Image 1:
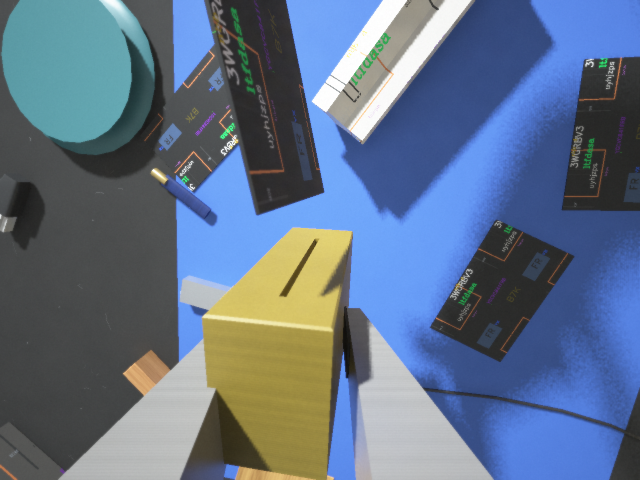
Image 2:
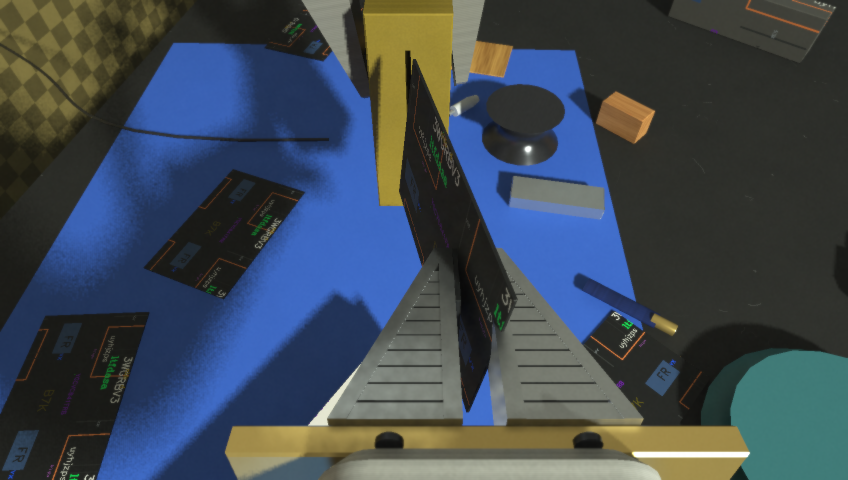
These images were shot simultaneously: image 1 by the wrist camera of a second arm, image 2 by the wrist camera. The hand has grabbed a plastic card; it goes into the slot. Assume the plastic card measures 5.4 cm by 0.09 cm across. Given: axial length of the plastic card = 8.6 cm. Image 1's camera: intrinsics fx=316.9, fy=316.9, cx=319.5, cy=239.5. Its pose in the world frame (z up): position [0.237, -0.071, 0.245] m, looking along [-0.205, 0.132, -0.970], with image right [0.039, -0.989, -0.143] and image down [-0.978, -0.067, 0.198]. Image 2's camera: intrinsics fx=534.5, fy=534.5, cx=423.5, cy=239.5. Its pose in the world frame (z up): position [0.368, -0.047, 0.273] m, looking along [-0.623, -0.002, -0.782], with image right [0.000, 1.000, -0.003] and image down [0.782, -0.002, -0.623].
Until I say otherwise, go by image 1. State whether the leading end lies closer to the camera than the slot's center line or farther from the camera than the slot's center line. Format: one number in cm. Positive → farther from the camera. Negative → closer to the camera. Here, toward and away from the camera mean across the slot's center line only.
-0.98
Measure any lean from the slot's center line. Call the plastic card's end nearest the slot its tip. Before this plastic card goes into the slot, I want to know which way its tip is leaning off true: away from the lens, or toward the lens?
Toward the lens
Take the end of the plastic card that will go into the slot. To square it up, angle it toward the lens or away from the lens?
Away from the lens
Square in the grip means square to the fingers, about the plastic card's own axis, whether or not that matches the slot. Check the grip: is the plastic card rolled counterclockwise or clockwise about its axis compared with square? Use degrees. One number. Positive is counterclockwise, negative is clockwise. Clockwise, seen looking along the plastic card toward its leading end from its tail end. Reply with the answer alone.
-7
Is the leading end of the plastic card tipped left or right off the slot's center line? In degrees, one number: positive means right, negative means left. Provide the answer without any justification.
+13
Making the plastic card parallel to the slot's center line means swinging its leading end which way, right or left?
Left
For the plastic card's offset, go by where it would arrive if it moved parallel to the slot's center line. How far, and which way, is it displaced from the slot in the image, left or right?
1.5 mm left
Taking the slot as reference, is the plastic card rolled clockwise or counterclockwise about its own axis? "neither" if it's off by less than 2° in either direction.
Clockwise
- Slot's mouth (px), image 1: (304, 260)
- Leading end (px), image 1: (300, 201)
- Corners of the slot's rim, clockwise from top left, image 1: (314, 238), (319, 238), (286, 296), (279, 295)
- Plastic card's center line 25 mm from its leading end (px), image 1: (280, 109)
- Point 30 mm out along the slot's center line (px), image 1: (305, 167)
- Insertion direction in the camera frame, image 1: [-0.03, 0.96, 0.27]
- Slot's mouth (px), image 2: (409, 120)
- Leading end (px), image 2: (406, 132)
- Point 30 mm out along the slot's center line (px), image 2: (407, 172)
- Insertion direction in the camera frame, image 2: [0.00, -0.74, 0.68]
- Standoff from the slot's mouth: 2.11 cm
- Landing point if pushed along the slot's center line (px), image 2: (407, 96)
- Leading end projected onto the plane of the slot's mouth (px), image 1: (299, 271)
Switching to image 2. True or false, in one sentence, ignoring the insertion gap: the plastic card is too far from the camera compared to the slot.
False, it is not too far from the camera.
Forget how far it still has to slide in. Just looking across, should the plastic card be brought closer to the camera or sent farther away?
farther away
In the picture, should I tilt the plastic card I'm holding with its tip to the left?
No
